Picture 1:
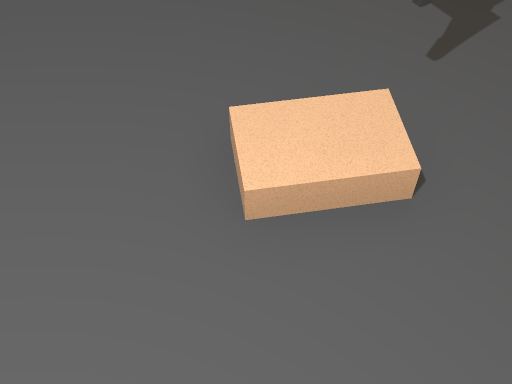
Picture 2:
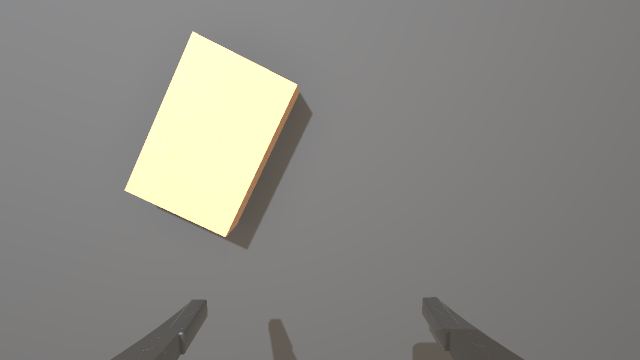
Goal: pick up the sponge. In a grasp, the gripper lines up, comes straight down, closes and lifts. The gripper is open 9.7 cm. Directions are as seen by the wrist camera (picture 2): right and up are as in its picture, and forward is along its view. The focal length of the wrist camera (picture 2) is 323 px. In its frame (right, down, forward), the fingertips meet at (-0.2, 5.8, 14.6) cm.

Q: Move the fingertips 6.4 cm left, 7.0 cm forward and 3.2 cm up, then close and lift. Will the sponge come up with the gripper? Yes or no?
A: No

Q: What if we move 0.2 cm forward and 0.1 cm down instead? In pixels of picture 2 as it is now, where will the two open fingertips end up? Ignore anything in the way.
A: (209, 308) and (420, 306)

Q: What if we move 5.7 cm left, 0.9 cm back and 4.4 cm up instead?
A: (67, 213) and (296, 212)

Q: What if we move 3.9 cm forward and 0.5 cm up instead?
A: (231, 272) and (400, 271)

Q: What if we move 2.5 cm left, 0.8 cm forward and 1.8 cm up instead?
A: (160, 263) and (364, 261)
